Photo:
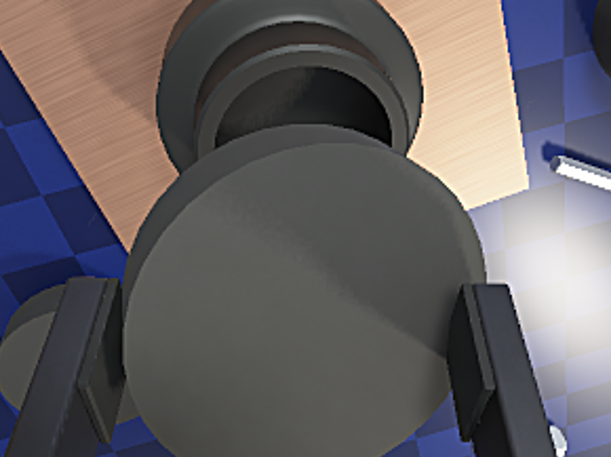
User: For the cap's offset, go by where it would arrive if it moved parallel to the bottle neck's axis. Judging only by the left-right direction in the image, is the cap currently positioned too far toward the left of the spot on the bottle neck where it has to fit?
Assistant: Yes

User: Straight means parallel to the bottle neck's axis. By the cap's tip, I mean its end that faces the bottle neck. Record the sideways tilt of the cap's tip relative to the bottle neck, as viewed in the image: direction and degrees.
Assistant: Left, 11°

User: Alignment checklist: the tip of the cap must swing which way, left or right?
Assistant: right

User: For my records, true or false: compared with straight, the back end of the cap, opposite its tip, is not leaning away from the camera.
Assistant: True
